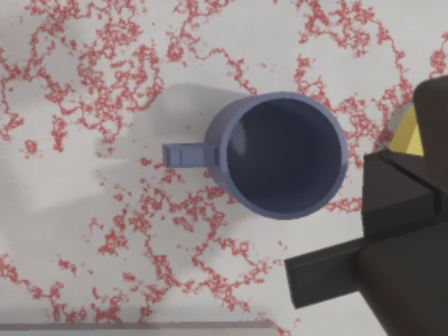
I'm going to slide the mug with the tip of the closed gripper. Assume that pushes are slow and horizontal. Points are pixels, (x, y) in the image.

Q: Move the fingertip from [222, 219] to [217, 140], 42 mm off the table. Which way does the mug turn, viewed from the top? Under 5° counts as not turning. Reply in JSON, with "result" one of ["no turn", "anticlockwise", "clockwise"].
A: {"result": "clockwise"}
